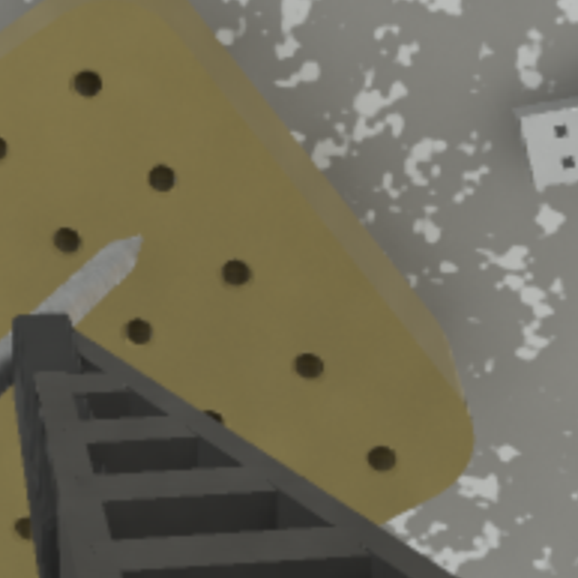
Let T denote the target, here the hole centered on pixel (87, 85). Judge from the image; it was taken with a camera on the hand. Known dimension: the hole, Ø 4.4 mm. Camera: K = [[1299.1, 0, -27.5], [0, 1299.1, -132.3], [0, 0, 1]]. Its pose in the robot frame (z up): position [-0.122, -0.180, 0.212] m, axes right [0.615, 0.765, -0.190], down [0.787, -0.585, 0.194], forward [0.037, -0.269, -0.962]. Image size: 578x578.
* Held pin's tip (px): [140, 238]
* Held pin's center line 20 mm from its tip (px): [62, 310]
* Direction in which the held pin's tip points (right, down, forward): [0.52, -0.14, 0.84]
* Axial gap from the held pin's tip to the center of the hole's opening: 46.6 mm
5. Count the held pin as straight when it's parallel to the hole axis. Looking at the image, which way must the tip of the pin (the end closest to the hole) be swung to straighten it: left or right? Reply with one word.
left
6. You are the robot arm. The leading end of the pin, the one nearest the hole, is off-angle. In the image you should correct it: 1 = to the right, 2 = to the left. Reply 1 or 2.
2
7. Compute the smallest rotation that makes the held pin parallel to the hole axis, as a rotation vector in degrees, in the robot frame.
[-15, 14, 0]
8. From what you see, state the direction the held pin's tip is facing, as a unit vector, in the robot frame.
[0.24, 0.26, -0.94]
